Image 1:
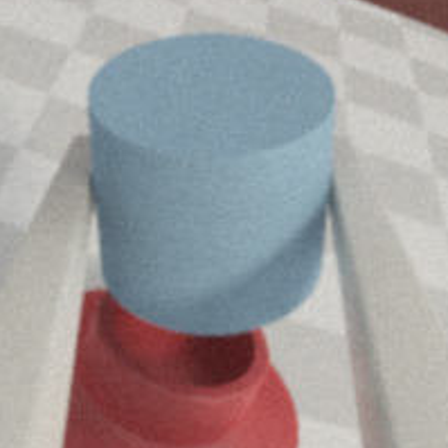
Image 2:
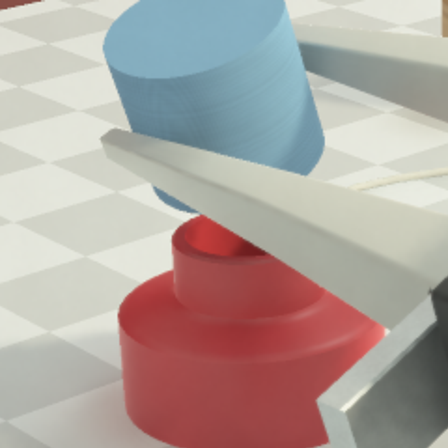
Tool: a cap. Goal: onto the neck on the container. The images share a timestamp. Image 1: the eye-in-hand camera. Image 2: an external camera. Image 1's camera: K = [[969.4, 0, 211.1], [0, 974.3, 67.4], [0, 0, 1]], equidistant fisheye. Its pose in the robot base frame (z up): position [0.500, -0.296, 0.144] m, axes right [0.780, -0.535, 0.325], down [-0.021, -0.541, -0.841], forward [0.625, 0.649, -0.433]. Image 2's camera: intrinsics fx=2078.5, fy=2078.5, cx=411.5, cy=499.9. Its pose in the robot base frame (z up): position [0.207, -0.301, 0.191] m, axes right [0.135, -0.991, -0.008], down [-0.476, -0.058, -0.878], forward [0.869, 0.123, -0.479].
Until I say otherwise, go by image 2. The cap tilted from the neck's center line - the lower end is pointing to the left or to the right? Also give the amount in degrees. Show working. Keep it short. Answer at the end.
Lower end at (238, 160)
30 mm back along its center line: (195, 31)
If it were straight, that would be at (230, 11)
The difference has a component of 35.8 px to the left
At about 5.25 px/mm, that's 35.8 / 5.25 = 6.8 mm
Its tail end leans asin(6.8 / 30) = 13° that way, so its lower end points to the right
=> 13 degrees right
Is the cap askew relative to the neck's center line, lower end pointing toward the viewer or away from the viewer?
away
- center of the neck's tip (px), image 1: (185, 330)
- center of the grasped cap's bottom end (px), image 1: (211, 259)
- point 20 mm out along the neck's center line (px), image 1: (224, 242)
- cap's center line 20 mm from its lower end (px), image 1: (211, 155)
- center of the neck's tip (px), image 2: (247, 233)
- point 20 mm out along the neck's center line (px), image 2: (243, 138)
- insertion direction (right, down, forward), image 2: [0.01, 0.88, 0.48]
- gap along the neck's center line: 15.3 mm
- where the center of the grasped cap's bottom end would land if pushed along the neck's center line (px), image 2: (241, 232)
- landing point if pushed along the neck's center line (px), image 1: (182, 325)
